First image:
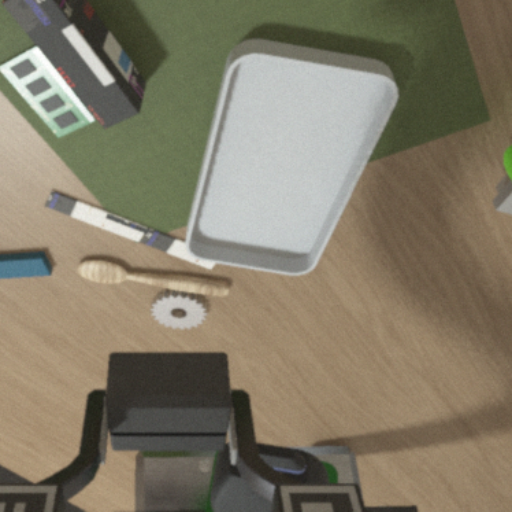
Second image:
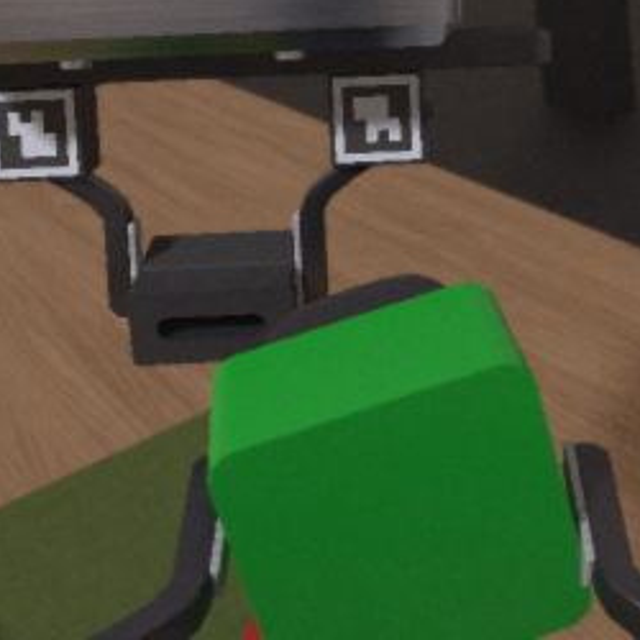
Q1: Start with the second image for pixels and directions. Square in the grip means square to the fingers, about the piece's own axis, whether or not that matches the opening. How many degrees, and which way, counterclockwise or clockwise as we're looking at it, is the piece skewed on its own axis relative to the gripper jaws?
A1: 14 degrees counterclockwise

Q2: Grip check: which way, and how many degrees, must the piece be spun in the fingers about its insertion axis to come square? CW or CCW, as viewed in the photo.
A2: CW 14°

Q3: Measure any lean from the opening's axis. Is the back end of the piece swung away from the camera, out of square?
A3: No

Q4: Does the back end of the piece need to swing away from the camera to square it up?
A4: Yes

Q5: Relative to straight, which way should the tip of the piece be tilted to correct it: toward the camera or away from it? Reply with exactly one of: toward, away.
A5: toward

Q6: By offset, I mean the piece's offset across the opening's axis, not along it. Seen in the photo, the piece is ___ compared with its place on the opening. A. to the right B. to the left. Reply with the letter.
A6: A

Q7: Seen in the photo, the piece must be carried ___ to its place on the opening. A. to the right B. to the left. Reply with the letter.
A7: B

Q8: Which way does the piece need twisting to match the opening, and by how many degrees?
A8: Clockwise, 13°

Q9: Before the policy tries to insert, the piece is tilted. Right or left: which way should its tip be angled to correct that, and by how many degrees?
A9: Right, 7 degrees

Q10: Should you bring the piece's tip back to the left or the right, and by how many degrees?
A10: The right, 7°

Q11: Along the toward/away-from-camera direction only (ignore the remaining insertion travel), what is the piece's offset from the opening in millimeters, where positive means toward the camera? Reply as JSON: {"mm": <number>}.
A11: {"mm": 11.0}

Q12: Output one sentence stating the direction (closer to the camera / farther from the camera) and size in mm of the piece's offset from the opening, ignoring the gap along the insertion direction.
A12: The piece is 11.0 mm closer to the camera.
